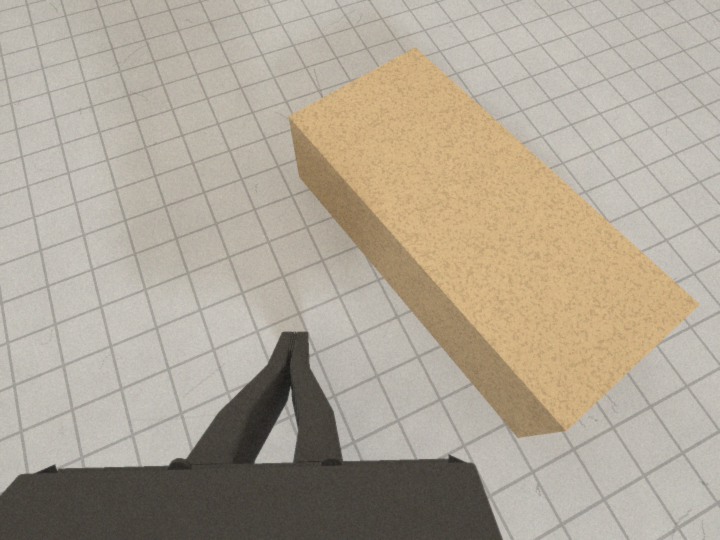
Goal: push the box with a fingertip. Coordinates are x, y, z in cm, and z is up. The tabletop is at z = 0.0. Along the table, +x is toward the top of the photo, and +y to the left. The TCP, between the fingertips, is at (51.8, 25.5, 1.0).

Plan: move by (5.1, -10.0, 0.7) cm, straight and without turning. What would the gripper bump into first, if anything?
The box
